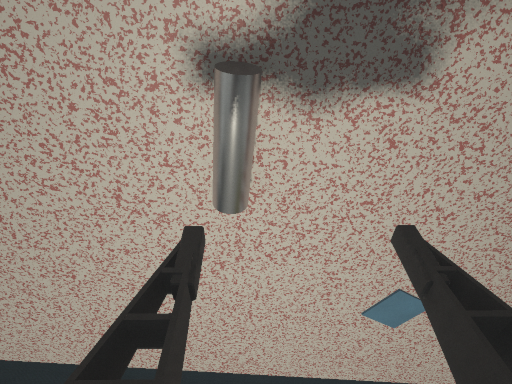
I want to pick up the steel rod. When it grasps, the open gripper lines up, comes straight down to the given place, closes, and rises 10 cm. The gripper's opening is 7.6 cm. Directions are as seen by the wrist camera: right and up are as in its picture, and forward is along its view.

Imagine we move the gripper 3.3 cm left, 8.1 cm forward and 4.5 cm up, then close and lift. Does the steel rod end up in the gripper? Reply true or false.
false

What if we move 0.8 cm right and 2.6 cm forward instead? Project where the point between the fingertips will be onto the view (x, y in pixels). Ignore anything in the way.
(307, 226)

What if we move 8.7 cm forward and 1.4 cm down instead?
(281, 235)

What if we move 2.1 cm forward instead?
(293, 227)
